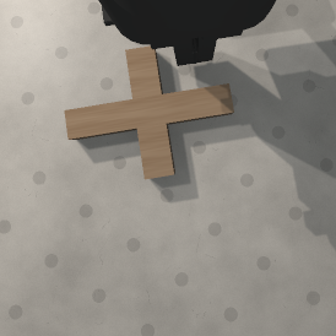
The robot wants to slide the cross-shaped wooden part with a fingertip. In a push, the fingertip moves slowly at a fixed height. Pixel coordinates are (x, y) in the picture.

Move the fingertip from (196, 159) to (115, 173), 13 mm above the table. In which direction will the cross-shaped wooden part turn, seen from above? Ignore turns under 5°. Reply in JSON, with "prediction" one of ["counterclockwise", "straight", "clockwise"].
{"prediction": "clockwise"}
